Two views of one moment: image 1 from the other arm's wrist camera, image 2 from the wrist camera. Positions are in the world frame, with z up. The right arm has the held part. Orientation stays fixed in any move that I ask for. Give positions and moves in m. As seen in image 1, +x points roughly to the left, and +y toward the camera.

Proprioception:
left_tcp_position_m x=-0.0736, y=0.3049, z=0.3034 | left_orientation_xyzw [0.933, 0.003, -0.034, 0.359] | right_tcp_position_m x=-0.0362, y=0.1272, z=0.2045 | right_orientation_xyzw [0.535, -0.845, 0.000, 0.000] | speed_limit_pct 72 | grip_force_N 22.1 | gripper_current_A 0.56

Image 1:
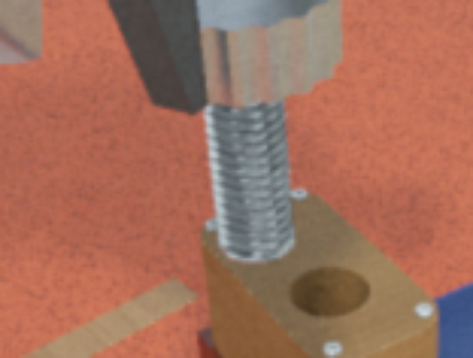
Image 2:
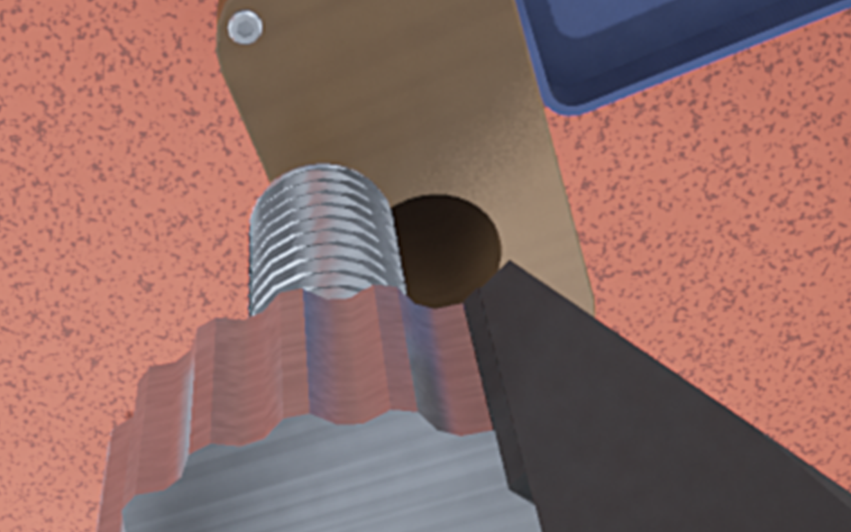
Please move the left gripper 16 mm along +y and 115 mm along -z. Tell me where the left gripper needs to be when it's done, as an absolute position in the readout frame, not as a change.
x=-0.0736, y=0.3209, z=0.1884
